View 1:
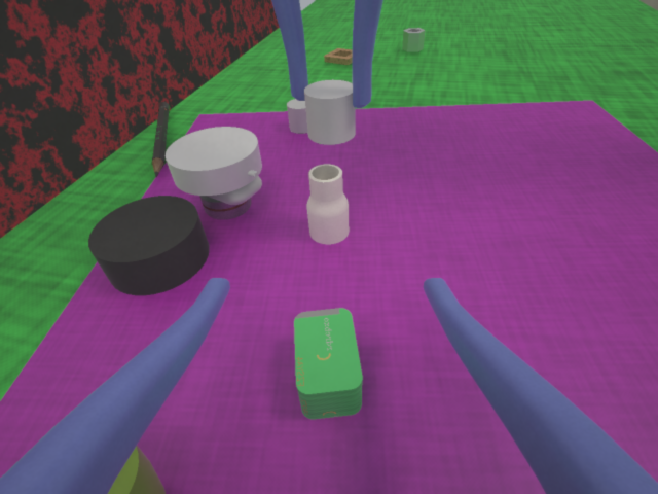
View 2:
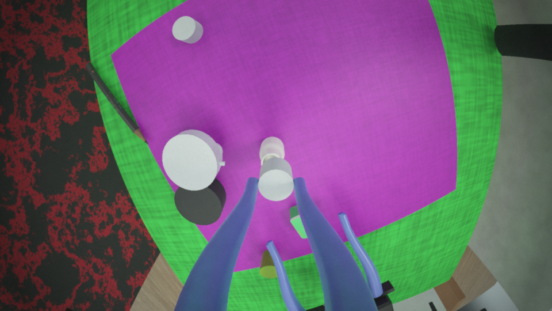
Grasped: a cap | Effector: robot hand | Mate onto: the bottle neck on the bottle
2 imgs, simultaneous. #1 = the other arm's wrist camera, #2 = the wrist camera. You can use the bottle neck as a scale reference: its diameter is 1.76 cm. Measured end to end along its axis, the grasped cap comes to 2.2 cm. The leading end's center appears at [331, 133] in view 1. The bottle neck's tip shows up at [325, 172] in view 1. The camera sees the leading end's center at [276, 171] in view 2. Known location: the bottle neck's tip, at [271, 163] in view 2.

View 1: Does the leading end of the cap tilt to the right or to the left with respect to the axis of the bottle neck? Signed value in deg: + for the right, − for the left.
0.0
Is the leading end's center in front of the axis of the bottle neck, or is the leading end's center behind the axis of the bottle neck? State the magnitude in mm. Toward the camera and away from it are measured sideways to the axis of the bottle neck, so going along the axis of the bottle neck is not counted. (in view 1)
0.3 mm behind
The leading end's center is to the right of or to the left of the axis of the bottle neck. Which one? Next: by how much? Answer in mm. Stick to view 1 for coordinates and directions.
4.2 mm right
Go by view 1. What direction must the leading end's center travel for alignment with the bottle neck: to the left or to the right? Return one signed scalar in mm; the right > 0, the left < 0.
-4.2
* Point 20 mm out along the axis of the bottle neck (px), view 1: [323, 136]
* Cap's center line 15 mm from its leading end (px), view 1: [330, 103]
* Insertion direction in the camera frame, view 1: [0.05, 0.75, 0.66]
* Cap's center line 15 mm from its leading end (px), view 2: [276, 181]
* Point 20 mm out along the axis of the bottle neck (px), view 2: [271, 173]
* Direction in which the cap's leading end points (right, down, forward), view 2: [0.00, -0.35, 0.94]
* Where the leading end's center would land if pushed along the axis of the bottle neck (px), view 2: [276, 160]
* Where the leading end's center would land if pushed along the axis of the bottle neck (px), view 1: [333, 171]
